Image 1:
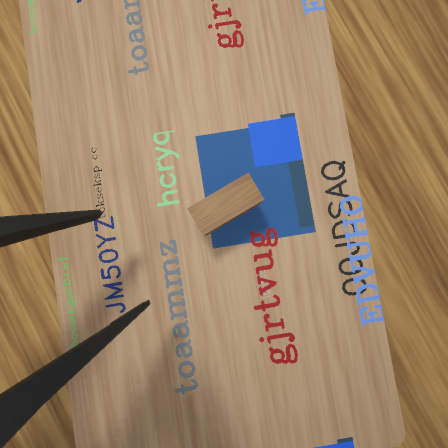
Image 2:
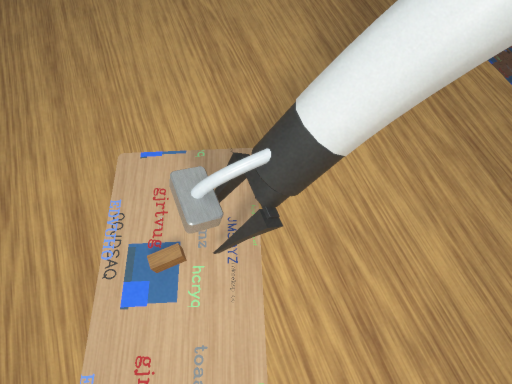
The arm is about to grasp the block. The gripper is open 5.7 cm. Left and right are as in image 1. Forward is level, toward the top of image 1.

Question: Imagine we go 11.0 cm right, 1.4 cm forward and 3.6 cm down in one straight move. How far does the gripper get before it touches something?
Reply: About 5.4 cm
